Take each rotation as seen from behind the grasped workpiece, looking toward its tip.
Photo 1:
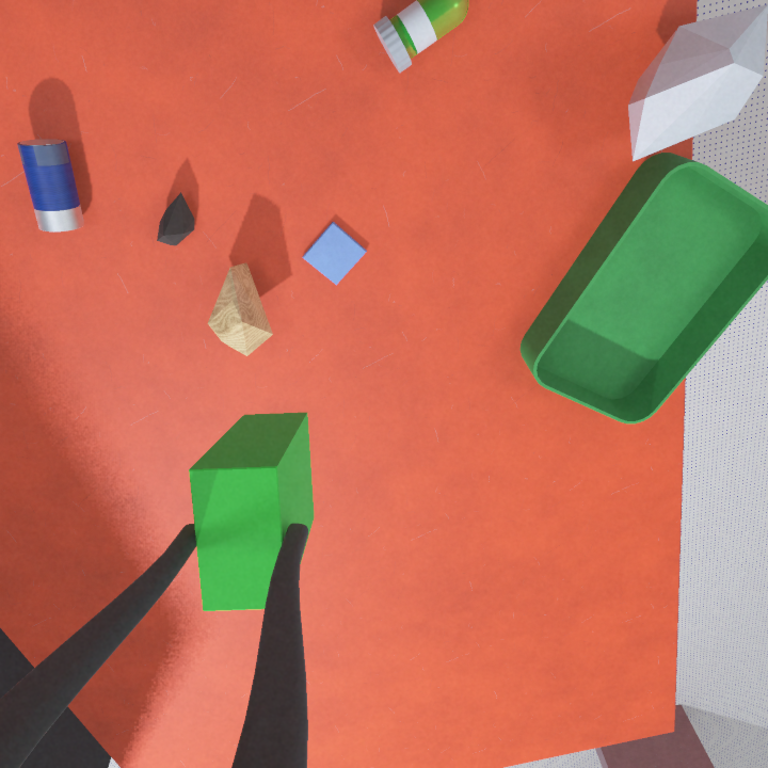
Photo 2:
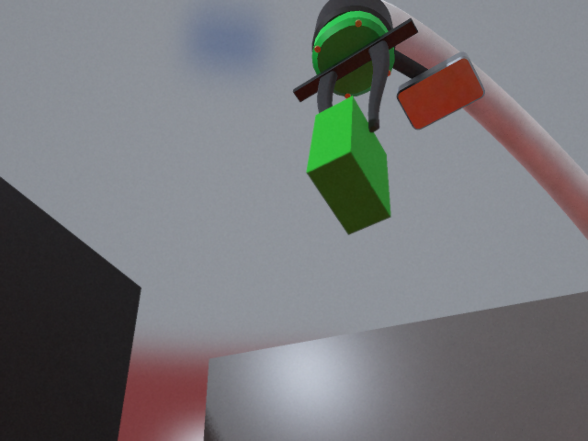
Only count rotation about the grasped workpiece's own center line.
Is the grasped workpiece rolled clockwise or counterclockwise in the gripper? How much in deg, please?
2 degrees counterclockwise

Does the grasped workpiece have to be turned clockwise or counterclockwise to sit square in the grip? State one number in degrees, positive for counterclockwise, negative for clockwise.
-2

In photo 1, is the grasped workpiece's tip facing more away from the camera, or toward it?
away
